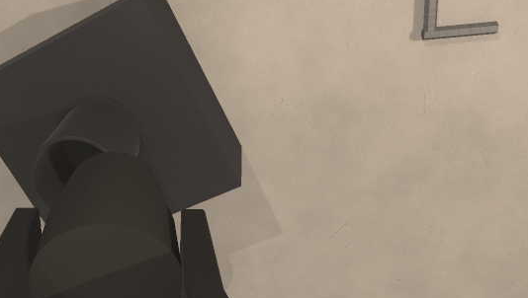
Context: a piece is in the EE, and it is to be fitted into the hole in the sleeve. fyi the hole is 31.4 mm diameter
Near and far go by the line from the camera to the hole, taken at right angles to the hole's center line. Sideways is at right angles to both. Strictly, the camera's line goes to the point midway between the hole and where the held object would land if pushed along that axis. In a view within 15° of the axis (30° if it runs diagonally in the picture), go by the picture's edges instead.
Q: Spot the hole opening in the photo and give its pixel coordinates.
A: x=75, y=180
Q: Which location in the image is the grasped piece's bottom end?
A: x=114, y=190
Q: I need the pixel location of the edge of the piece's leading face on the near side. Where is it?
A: x=133, y=155
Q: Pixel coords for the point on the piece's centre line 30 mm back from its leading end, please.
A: x=108, y=264
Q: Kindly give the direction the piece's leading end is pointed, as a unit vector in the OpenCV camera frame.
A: [-0.03, -0.50, 0.86]
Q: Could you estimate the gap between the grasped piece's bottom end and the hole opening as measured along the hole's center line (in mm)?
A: 45.2 mm
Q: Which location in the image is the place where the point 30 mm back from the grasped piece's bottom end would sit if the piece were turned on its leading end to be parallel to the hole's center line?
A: x=86, y=252
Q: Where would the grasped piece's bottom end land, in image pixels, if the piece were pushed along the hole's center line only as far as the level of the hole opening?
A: x=141, y=129
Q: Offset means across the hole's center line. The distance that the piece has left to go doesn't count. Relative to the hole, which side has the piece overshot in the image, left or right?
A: Right
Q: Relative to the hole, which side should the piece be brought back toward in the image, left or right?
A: Left
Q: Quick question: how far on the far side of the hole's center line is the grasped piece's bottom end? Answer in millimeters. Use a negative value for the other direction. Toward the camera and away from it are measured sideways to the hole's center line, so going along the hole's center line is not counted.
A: -29.2
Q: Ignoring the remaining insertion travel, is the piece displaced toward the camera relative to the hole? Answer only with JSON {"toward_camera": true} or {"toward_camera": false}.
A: {"toward_camera": true}
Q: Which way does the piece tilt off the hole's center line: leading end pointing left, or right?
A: left
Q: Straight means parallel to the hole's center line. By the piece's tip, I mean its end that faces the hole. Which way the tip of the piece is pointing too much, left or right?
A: It points too much to the left.
